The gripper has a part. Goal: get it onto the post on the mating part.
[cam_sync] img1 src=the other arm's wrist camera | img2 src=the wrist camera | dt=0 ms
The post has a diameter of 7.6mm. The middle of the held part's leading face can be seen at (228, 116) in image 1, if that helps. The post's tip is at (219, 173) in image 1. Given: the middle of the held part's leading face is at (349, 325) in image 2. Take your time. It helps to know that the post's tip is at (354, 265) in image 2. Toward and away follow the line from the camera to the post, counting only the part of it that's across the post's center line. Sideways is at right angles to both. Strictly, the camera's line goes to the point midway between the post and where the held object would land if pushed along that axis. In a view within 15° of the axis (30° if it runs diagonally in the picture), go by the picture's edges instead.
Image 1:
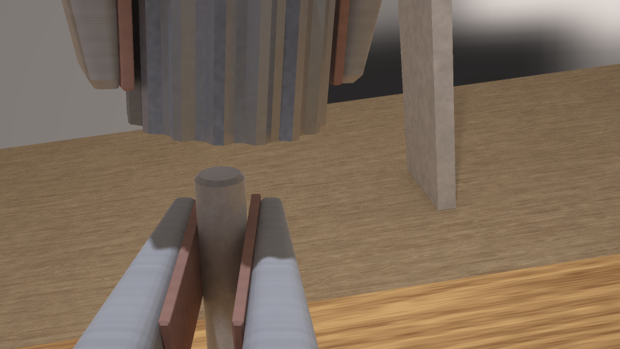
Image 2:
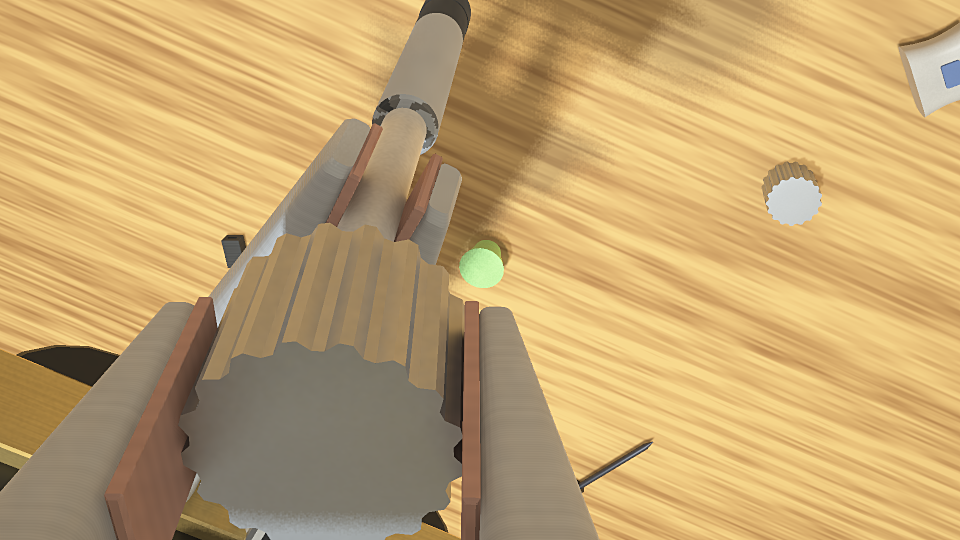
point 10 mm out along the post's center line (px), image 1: (215, 107)
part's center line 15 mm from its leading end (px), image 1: (230, 5)
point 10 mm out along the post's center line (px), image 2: (338, 310)
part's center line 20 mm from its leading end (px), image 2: (324, 444)
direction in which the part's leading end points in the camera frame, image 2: [-0.01, -0.53, 0.85]
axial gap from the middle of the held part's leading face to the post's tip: 9.2 mm
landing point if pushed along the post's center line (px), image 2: (363, 284)
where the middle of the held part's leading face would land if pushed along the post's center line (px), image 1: (231, 177)

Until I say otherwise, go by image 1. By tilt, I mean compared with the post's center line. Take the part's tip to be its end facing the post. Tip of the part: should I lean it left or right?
Right.

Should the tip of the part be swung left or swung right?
It should be swung right.

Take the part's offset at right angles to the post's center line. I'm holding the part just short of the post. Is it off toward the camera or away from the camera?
It's off toward the camera.

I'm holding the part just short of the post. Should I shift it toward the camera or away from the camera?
I should shift it away from the camera.

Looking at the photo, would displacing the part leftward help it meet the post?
Yes

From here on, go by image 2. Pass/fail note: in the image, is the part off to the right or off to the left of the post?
Off to the right

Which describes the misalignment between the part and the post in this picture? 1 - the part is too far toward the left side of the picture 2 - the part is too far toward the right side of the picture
2

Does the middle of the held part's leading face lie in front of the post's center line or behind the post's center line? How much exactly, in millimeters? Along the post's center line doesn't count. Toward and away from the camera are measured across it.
behind, 2.1 mm

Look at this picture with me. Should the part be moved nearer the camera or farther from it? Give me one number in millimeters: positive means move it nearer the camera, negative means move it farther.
+2.1 mm
